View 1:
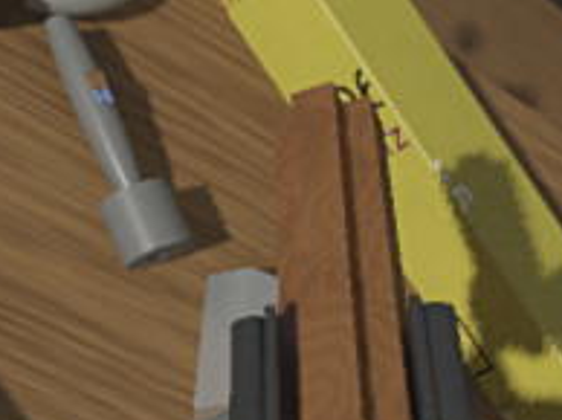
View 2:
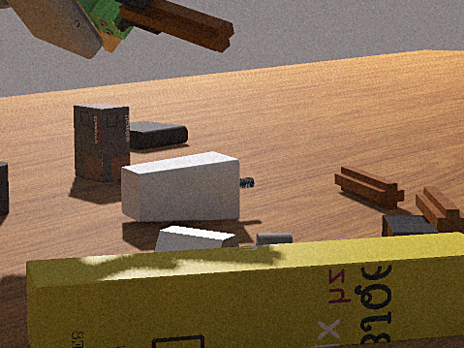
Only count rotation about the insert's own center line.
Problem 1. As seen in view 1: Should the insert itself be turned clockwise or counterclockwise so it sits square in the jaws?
clockwise
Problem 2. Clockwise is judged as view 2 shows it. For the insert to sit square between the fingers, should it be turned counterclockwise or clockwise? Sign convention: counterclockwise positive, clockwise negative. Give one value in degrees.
16
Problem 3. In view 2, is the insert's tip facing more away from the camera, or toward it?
toward
